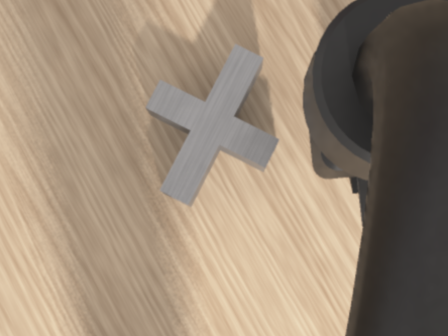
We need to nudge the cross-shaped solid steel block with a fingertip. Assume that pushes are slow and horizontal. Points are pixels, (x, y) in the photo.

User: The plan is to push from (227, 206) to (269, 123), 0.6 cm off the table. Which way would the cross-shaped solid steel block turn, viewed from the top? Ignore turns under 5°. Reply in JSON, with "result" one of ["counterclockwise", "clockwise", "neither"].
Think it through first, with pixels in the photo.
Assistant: In the photo, it goes mostly up.
The center of mass is at (212, 126).
The push's line passes right of the center of mass.
Pushing up, right of the center of mass, turns it counterclockwise.
Answer: {"result": "counterclockwise"}
